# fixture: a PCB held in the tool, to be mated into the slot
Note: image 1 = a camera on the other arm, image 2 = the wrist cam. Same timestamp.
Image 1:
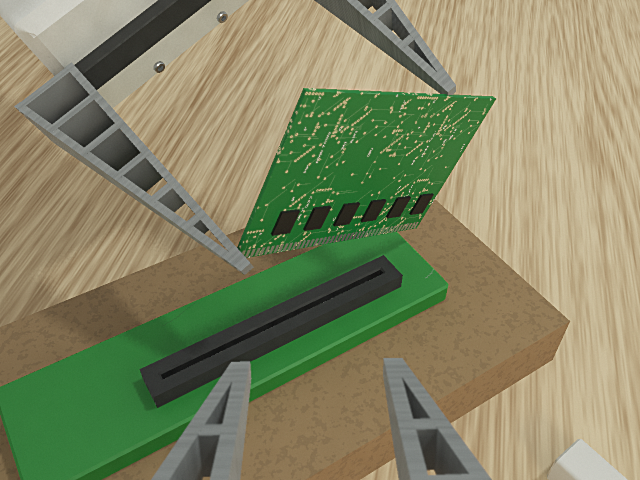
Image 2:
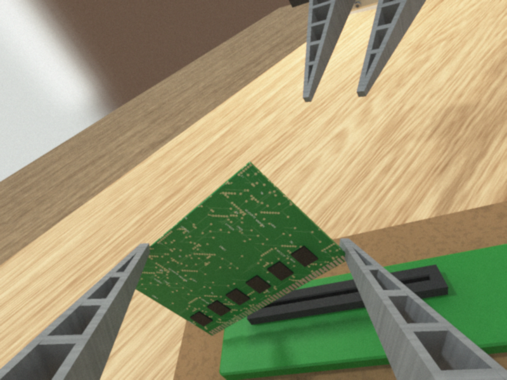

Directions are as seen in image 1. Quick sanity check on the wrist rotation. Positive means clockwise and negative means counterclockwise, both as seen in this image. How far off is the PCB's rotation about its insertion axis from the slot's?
-3°
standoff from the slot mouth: 17.5 mm
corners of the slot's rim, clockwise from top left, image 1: (165,371), (376,270), (380,273), (167,375)
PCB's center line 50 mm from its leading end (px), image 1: (394,130)
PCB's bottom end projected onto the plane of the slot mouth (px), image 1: (335,272)
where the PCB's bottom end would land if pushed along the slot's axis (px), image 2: (283,317)
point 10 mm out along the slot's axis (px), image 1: (278,301)

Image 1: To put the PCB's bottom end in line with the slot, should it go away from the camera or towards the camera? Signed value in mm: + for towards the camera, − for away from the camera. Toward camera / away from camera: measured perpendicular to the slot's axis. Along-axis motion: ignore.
22.8

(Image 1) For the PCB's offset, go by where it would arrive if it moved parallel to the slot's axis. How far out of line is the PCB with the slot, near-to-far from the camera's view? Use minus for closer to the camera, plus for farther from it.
+22.8 mm
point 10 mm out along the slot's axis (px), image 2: (332,283)

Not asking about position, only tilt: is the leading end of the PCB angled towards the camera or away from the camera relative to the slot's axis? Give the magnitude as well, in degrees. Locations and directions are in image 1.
towards, 7°
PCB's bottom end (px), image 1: (336,241)
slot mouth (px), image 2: (336,293)
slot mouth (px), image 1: (280,319)
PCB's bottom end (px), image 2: (272,300)
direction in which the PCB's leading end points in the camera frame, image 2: [0.69, 0.63, 0.35]
